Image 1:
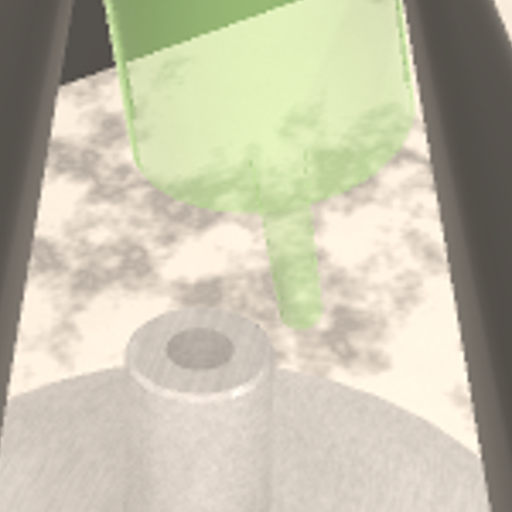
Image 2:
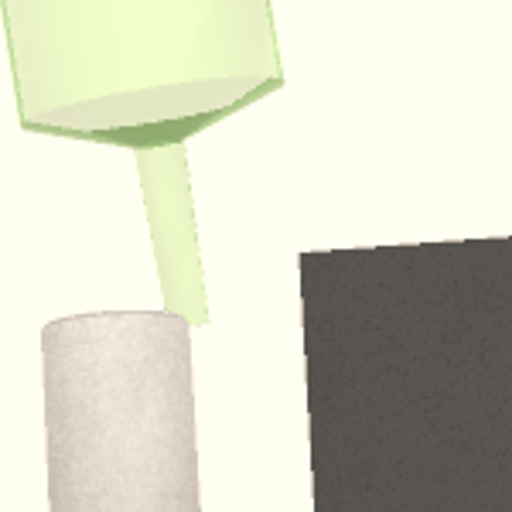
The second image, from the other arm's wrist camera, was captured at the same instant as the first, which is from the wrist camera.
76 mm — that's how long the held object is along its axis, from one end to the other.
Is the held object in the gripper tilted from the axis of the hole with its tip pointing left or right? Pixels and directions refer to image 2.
right
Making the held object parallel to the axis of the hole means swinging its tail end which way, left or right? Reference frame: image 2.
right
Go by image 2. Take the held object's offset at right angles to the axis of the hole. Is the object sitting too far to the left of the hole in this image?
No
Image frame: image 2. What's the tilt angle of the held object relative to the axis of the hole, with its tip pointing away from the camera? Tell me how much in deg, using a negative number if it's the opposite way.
8
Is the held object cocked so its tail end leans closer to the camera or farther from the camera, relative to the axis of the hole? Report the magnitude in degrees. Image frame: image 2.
closer, 8°
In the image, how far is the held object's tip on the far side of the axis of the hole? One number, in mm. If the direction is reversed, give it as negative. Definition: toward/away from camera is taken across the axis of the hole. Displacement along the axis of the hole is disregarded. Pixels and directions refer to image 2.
6.3
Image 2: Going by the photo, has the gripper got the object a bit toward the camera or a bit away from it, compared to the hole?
A bit away from the camera, 6.3 mm.
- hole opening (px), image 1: (199, 348)
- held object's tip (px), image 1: (301, 314)
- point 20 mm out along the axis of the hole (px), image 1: (204, 101)
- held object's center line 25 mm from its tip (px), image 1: (258, 28)
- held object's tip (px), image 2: (189, 326)
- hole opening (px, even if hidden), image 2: (114, 322)
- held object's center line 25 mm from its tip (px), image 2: (136, 8)
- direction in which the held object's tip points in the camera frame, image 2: [0.16, 0.99, -0.05]
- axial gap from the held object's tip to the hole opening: 0.4 mm
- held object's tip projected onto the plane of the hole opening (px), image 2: (189, 332)
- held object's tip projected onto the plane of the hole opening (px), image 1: (301, 319)
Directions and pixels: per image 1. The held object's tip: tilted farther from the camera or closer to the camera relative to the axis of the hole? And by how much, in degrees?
farther, 5°
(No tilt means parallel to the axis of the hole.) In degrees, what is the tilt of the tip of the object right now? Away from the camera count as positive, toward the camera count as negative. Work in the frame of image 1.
+5°
